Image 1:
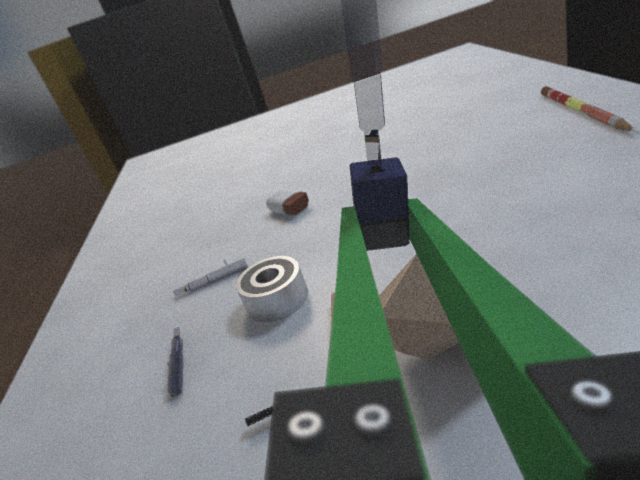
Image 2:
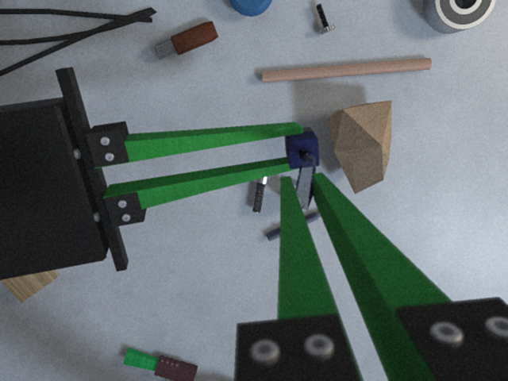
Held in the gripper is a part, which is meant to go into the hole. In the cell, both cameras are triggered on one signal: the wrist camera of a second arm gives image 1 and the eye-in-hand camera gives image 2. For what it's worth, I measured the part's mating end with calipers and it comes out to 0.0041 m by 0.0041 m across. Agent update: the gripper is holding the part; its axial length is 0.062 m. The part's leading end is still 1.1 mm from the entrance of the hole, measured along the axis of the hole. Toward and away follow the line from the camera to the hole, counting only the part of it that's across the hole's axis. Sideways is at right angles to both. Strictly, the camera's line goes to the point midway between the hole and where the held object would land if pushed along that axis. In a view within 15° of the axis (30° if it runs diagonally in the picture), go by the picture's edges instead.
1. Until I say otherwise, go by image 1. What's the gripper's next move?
Tilt the part's tail end 11 deg farther from the camera, pivoting on its leading end. Twist it 23 deg counterclockwise, as seen from its tail end. Move the part 3 mm closer to the camera. Then guide it straight in.
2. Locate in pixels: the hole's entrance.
(377, 168)
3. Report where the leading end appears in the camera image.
(376, 162)
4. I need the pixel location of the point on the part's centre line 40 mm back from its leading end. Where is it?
(361, 25)
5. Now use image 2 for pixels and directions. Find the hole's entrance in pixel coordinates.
(303, 153)
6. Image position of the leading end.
(309, 154)
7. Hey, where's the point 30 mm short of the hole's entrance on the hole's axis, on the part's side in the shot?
(312, 174)
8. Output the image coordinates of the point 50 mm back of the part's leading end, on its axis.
(304, 188)
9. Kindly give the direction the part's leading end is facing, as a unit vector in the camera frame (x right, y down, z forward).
[0.17, -0.36, 0.92]
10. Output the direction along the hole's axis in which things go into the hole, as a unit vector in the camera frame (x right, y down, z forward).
[-0.01, -0.39, 0.92]
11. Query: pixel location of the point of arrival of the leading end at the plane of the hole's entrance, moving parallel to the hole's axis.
(309, 153)
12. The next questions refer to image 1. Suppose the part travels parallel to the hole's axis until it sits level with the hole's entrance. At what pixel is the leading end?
(376, 165)
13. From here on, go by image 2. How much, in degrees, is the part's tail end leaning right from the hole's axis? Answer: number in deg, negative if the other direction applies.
-9
